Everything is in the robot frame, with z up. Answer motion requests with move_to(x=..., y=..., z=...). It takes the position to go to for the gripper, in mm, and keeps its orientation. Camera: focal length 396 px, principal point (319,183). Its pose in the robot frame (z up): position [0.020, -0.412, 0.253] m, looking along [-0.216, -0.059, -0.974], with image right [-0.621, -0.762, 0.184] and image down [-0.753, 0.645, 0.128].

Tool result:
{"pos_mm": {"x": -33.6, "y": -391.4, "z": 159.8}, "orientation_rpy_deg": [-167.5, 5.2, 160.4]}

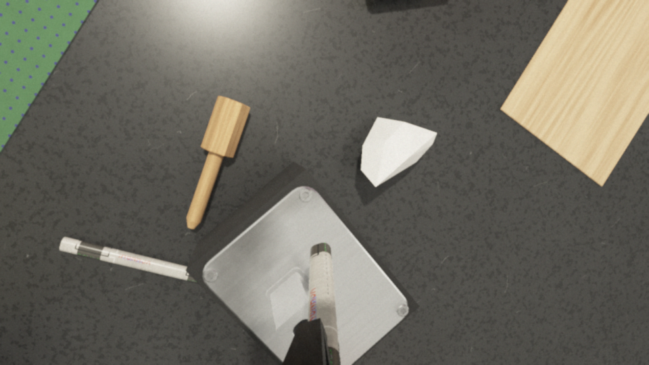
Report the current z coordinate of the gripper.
159.8 mm

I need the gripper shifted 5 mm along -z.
move_to(x=-33.6, y=-391.4, z=154.8)
